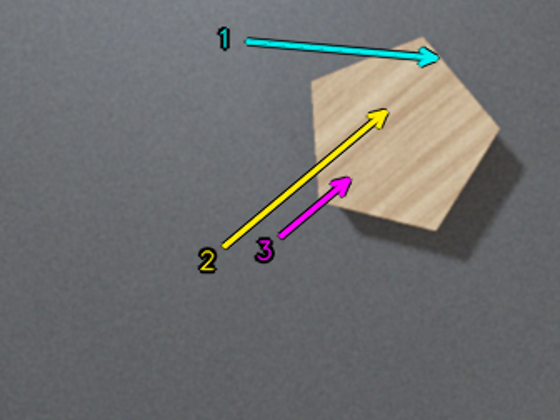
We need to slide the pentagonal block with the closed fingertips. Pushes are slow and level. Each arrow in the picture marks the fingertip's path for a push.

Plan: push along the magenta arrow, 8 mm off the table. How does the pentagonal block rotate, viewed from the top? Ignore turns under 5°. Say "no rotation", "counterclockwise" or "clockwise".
no rotation
